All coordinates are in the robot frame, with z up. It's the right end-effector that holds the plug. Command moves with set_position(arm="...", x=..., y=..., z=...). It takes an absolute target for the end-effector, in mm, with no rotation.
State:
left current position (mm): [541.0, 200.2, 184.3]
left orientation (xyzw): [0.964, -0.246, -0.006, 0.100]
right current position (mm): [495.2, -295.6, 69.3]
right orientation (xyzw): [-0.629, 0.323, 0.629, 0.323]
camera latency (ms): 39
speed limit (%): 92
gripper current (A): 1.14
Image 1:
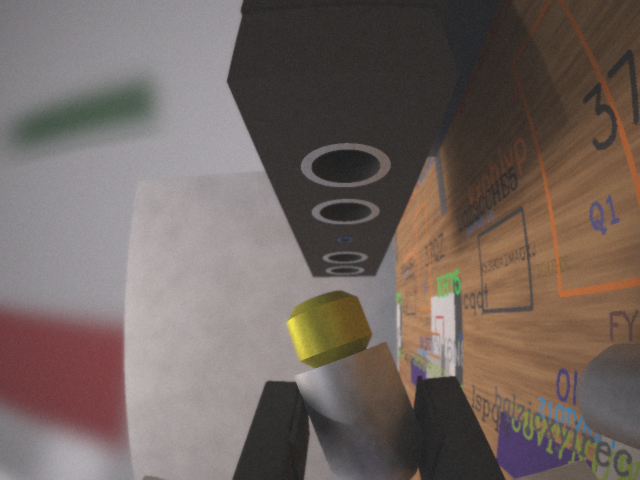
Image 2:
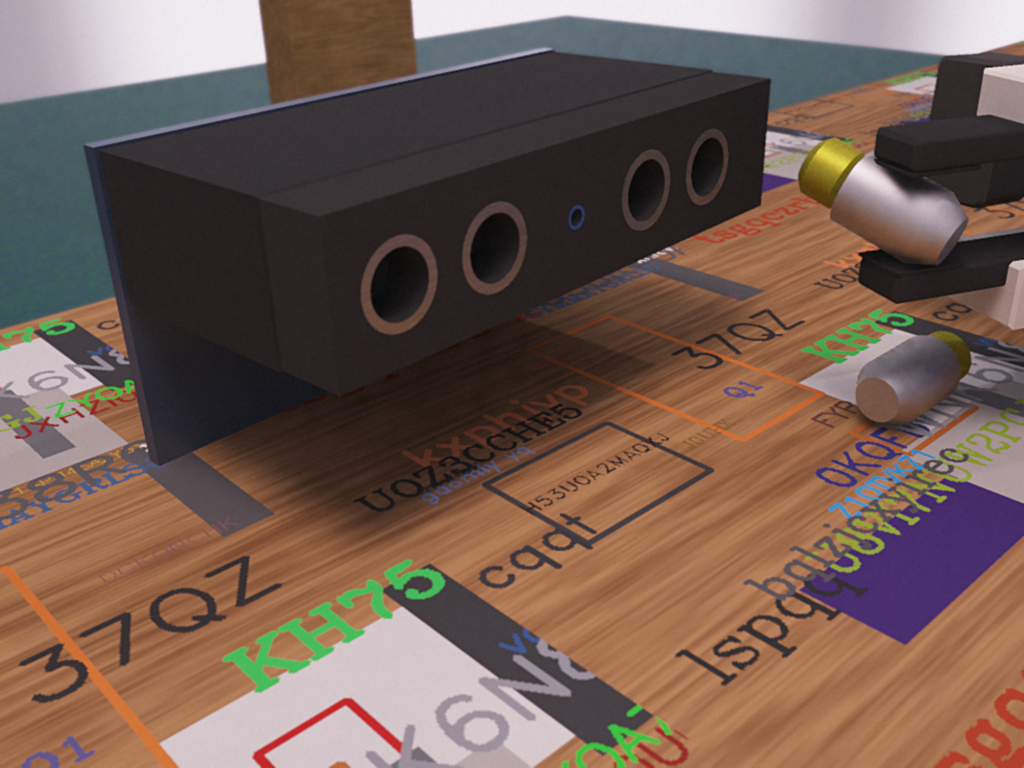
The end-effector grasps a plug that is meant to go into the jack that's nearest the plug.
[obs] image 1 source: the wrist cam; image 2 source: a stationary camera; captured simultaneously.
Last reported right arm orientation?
[-0.629, 0.323, 0.629, 0.323]

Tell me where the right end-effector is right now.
[495.2, -295.6, 69.3]
